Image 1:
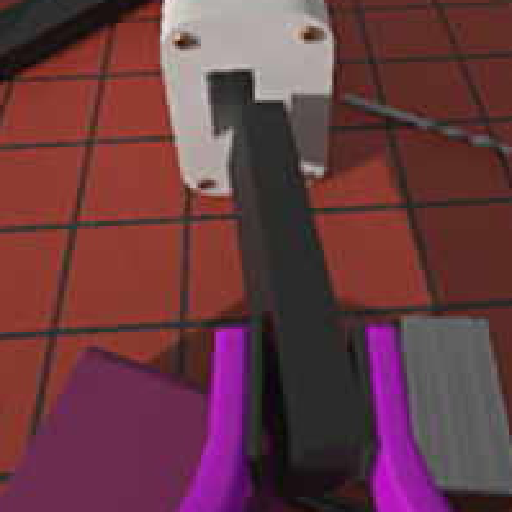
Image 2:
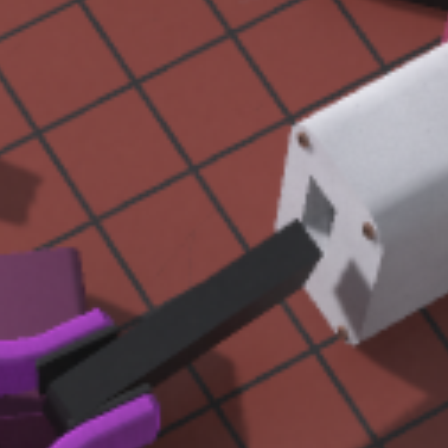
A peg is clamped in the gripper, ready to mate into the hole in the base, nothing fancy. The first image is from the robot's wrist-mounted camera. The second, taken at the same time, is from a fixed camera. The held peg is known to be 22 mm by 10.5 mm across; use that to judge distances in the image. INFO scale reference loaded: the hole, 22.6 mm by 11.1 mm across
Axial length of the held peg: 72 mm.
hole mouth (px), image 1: [232, 105]
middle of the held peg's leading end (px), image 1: [254, 135]
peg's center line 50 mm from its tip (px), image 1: [294, 336]
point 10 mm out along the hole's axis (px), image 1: [234, 136]
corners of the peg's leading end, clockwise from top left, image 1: [238, 100], [285, 100], [269, 166], [226, 166]
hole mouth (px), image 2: [318, 217]
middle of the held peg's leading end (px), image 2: [300, 253]
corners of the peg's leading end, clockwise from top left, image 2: [297, 217], [323, 253], [303, 286], [278, 252]
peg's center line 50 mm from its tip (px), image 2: [134, 364]
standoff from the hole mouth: 8 mm
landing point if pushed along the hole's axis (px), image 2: [327, 238]
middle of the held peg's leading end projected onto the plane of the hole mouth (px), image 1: [253, 111]
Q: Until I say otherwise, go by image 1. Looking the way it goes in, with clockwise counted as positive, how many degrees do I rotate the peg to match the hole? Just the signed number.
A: -11
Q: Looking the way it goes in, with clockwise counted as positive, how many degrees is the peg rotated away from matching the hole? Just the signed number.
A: +11
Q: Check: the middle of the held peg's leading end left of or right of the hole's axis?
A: right
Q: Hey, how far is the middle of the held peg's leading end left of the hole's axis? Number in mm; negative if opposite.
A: -5
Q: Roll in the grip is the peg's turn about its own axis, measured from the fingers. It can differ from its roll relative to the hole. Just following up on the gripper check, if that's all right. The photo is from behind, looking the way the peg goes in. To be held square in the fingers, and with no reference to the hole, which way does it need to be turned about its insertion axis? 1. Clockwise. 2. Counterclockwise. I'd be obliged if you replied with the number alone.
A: 2
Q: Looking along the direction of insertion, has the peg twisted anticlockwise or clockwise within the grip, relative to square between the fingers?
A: clockwise
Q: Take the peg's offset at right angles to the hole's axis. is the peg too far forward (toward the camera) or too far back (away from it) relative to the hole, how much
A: too far back, 2 mm
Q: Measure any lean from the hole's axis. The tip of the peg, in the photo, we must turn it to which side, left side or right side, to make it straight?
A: right
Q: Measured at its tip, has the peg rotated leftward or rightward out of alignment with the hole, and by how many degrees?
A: Leftward, 5°
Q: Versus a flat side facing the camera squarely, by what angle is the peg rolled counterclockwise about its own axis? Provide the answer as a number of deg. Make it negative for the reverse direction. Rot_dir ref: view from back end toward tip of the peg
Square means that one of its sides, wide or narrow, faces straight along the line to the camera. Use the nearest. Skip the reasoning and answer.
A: -16
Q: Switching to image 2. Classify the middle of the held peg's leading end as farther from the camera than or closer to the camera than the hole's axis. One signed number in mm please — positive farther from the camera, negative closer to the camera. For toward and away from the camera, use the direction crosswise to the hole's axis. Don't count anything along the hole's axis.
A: 0
